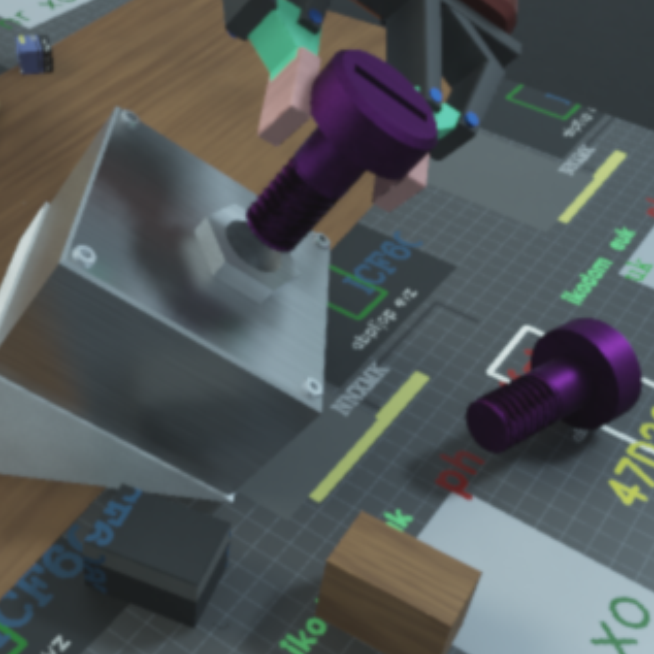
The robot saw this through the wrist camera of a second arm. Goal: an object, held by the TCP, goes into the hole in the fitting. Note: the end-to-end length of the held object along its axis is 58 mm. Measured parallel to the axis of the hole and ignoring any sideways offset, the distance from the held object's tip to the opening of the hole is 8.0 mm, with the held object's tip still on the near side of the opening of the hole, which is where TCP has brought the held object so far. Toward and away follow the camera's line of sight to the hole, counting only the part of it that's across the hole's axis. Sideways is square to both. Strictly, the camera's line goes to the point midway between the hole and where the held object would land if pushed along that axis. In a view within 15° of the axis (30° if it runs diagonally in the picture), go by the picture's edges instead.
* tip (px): (269, 229)
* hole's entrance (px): (254, 246)
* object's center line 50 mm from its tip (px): (373, 113)
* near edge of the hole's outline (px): (242, 259)
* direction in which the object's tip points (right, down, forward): [-0.55, 0.57, 0.61]
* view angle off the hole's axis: 59.1°
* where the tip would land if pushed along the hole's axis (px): (255, 246)
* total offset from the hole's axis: 0.5 mm
